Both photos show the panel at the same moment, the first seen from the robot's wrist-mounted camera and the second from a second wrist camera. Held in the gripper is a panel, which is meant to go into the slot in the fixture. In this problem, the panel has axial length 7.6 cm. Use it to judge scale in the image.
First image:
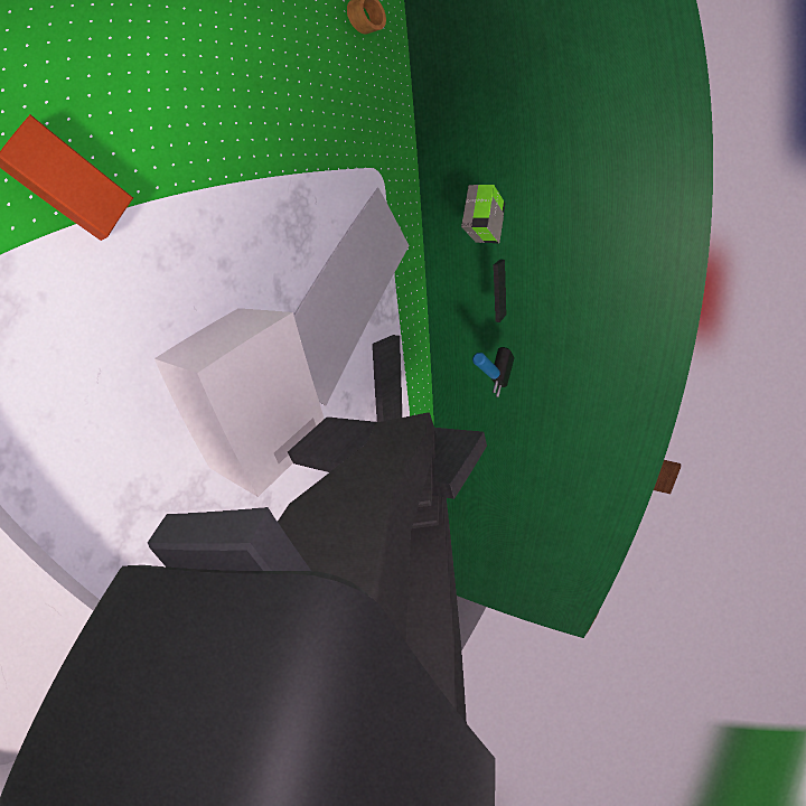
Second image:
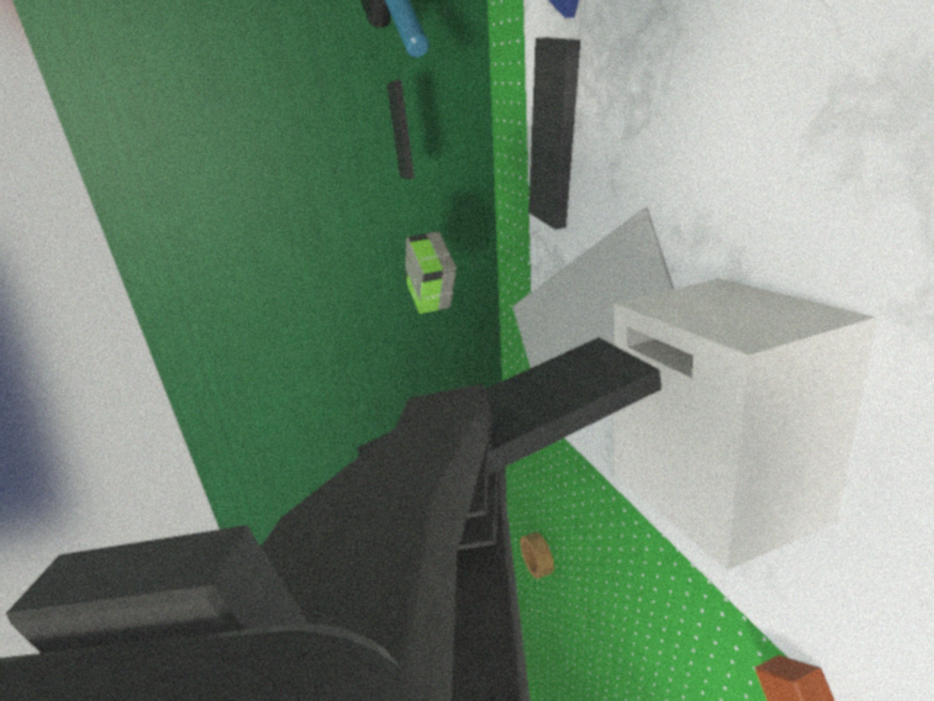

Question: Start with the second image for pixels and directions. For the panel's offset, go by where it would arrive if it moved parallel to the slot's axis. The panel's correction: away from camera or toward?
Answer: Toward the camera.
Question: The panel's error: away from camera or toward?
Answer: Away from the camera.
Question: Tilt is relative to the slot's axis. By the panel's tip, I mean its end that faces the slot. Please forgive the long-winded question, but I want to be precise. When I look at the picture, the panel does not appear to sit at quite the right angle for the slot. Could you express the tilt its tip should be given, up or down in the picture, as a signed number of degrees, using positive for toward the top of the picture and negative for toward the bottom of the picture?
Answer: -9.0°
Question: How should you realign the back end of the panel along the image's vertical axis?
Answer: Tilt it up
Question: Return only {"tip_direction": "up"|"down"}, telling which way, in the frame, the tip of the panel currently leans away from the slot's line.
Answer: {"tip_direction": "up"}
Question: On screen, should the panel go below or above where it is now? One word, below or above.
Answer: above
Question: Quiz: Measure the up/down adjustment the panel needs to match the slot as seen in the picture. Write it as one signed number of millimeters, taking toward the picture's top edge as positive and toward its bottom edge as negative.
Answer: +1 mm
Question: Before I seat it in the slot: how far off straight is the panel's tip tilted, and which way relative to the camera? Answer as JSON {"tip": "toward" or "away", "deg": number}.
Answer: {"tip": "toward", "deg": 5.4}
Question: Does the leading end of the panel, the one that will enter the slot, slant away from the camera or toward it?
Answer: toward
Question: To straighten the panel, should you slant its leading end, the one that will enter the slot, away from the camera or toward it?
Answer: away
